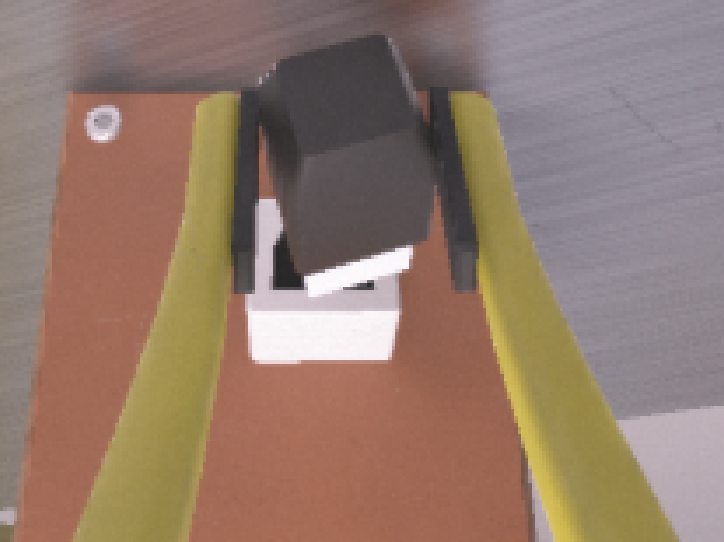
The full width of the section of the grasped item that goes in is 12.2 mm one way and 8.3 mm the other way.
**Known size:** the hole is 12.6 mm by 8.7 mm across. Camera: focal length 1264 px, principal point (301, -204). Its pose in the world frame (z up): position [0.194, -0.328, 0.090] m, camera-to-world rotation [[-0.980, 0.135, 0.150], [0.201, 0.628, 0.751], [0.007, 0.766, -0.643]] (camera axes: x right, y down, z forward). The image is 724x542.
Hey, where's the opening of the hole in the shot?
(322, 254)

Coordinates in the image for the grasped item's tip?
(349, 249)

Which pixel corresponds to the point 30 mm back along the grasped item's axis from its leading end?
(346, 139)

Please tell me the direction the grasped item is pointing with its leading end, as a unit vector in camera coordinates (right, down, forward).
[0.04, 0.65, 0.76]

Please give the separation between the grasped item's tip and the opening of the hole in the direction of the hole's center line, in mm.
7.8 mm

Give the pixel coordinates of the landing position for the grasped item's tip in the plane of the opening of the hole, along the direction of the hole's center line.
(347, 272)

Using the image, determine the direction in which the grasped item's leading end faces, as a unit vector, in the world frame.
[0.16, 0.99, 0.00]

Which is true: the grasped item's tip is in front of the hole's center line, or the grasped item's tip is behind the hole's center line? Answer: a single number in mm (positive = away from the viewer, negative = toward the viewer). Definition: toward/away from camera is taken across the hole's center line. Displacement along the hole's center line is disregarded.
-1.9

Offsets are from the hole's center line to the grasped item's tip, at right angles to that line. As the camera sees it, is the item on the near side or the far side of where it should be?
the near side

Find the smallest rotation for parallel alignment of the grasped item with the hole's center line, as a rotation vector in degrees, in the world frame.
[0, 0, -3]

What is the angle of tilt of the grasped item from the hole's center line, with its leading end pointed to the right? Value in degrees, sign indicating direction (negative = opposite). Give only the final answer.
3

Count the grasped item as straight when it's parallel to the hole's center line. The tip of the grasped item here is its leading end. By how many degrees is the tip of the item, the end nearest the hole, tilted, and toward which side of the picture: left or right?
3° to the right

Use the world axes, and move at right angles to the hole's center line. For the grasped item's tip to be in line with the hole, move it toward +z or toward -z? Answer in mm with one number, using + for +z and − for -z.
-2.2

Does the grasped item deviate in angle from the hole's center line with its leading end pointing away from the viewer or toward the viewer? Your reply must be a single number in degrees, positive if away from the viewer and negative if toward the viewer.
0

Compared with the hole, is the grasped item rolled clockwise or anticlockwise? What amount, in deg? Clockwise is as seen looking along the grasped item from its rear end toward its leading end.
Anticlockwise, 15 deg

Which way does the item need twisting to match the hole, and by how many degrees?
Clockwise, 15°

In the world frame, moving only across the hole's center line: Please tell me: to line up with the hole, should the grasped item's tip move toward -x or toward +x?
+x

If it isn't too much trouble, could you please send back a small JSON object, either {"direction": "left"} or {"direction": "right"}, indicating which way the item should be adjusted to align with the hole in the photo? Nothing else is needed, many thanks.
{"direction": "left"}

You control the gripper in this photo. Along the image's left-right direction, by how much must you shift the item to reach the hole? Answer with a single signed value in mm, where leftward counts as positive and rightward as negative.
+3.1 mm
